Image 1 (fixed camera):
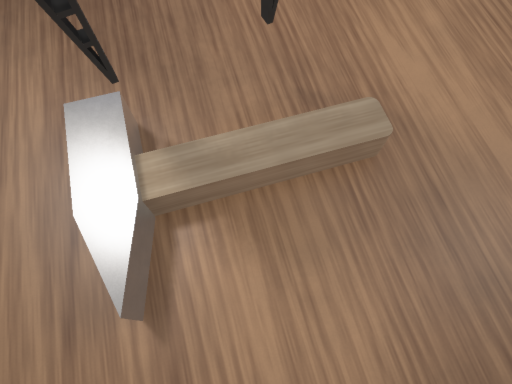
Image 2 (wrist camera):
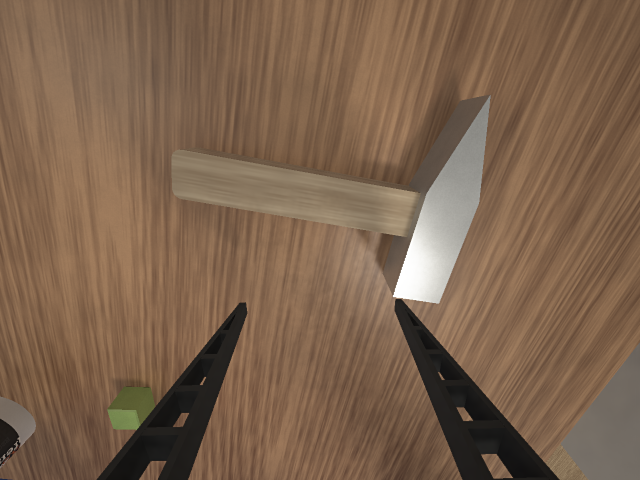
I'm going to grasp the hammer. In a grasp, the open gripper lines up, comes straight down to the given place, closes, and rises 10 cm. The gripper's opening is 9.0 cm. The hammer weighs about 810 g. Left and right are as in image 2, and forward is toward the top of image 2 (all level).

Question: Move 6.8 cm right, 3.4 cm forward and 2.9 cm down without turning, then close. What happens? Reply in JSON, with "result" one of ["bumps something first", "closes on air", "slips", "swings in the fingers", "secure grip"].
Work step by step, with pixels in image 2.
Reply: Open fingertips: (354, 238) and (490, 235)
Their height above the table: 1.6 cm
Way in: clear.
The fingers overlap it by 1.5 cm from their tips.
Width at the pads: 3.7 cm
Once gripped, the pads press on it about 10° from head-on.
Weight: about 810 g
Center of mass: (421, 220), 1.1 cm horizontally from the middle of where it's gripped
The pads can hold that.
Answer: {"result": "secure grip"}

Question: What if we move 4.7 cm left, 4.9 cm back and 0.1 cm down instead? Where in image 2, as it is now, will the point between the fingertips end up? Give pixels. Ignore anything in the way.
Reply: (251, 366)

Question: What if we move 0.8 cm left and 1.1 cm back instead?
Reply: (307, 321)

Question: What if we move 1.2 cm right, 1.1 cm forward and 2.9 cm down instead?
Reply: (337, 267)

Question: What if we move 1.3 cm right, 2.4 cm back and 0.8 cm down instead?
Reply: (339, 329)
